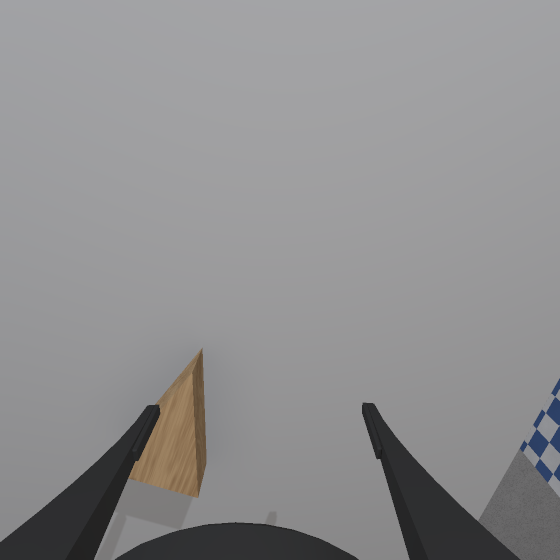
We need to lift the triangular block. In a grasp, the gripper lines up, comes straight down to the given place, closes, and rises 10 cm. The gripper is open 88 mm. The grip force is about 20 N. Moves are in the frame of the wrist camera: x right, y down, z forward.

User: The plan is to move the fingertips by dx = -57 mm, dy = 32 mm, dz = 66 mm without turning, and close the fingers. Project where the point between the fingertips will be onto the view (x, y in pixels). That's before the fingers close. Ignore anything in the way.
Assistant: [172, 424]

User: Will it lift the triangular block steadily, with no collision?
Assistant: Yes.

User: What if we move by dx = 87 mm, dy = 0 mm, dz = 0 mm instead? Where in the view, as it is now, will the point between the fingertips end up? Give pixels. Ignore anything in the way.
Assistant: [460, 408]

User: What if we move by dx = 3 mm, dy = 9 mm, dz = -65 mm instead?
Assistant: [258, 520]
